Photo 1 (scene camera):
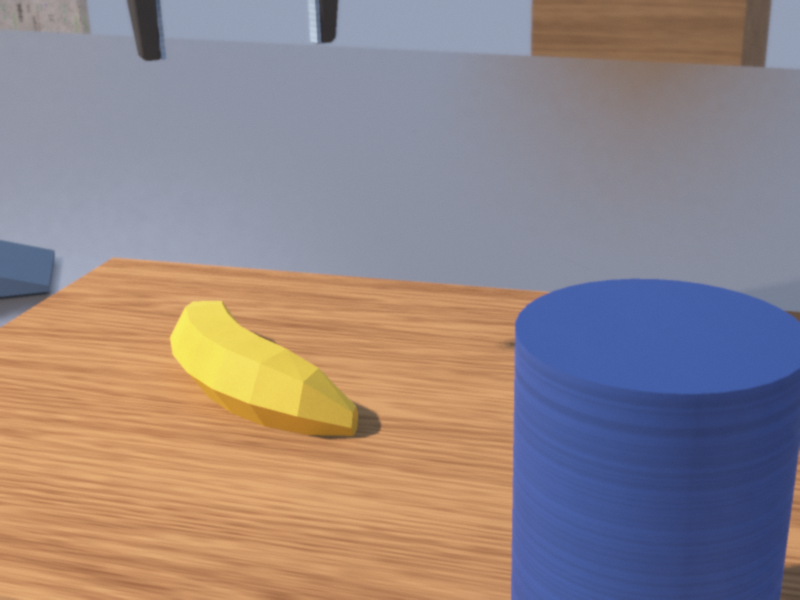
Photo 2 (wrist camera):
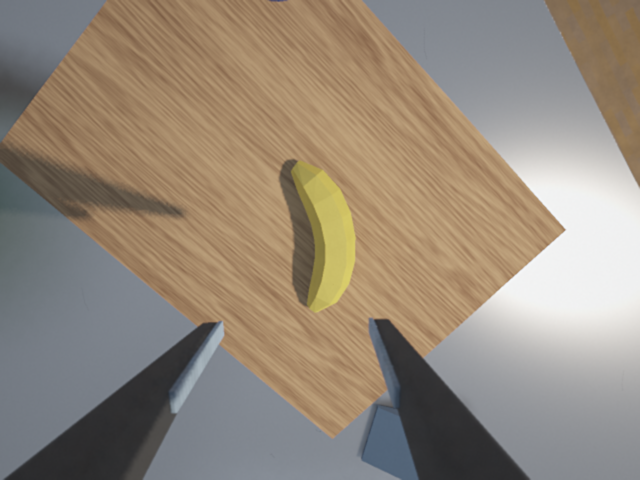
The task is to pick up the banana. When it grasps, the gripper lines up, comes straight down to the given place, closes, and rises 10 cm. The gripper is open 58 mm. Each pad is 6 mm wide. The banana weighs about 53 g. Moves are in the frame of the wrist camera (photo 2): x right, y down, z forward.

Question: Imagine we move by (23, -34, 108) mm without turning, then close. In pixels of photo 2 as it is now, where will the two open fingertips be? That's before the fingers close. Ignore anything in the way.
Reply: (299, 241) and (377, 239)

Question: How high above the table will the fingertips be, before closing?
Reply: 16 mm

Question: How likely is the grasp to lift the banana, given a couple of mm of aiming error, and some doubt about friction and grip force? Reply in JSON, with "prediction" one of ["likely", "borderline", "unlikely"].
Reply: {"prediction": "borderline"}
